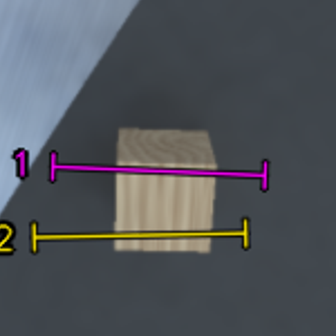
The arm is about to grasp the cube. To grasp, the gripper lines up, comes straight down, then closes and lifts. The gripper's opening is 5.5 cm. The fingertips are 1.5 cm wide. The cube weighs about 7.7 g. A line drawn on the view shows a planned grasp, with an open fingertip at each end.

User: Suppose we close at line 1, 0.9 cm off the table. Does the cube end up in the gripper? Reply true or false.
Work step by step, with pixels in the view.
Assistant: Open fingertips: (53, 166) and (265, 175)
Way in: clear.
The fingers overlap it by 1.4 cm from their tips.
Width at the pads: 2.3 cm
Once gripped, the pads press on it head-on.
Weight: about 7.7 g
Center of mass: (162, 188), 0.4 cm horizontally from the middle of where it's gripped
The pads can hold that.
Answer: true
